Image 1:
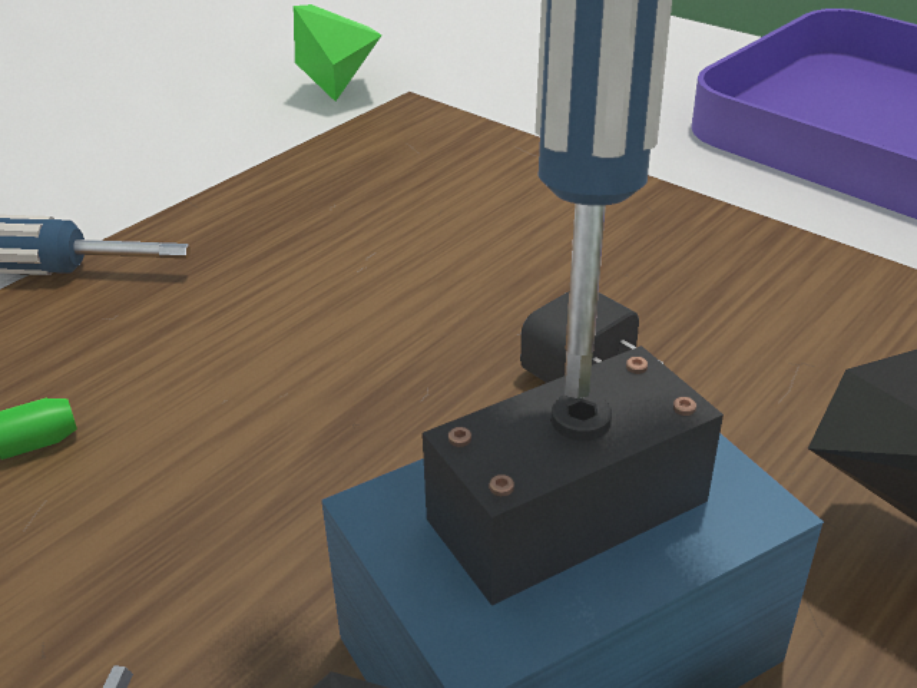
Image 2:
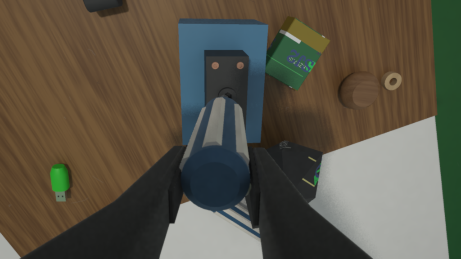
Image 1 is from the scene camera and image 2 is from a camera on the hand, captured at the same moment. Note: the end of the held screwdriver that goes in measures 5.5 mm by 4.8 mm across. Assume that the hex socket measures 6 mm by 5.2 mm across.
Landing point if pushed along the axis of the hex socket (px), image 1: [575, 402]
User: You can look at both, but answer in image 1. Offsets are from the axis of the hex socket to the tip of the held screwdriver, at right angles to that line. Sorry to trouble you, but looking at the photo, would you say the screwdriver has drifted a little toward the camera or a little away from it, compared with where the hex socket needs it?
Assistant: away
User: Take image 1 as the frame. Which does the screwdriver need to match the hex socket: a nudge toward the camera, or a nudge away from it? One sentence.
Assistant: It needs a nudge toward the camera.
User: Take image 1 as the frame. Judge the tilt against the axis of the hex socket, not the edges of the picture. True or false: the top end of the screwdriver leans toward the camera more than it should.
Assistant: False
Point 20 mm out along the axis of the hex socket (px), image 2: [231, 107]
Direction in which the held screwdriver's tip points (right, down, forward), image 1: [-0.01, 0.88, 0.47]
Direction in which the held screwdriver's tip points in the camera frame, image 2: [0.01, -0.28, 0.96]
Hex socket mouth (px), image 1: [581, 409]
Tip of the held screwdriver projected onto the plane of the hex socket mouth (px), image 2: [223, 97]
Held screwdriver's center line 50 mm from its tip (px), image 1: [594, 148]
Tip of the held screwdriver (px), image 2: [224, 98]
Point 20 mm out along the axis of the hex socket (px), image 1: [587, 328]
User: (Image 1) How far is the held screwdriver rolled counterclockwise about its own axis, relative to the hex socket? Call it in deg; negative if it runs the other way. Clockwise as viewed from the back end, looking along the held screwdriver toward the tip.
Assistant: -0.3
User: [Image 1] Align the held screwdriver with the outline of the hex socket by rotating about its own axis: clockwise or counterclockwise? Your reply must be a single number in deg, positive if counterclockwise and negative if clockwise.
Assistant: +0.3
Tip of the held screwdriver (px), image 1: [576, 393]
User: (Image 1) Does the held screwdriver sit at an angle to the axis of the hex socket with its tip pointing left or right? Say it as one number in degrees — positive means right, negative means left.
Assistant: -0.4
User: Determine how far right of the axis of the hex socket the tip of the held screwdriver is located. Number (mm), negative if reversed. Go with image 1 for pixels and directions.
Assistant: -1.3
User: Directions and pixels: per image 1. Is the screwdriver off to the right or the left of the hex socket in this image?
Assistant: The left
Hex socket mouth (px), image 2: [227, 97]
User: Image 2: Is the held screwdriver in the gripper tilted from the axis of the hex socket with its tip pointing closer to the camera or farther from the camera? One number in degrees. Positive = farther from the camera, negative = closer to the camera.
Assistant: +8.5
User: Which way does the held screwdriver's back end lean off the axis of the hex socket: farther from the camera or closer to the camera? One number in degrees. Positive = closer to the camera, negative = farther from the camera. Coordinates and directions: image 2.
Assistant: +8.5
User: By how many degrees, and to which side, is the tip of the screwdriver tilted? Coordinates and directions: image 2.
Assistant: 4.7° to the right
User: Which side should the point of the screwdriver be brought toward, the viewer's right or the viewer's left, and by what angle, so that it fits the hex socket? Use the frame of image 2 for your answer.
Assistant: The viewer's left, 4.7°
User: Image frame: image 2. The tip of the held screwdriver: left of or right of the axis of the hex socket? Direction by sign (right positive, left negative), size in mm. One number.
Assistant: -2.2
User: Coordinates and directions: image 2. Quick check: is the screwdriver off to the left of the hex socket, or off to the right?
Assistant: It's off to the left.
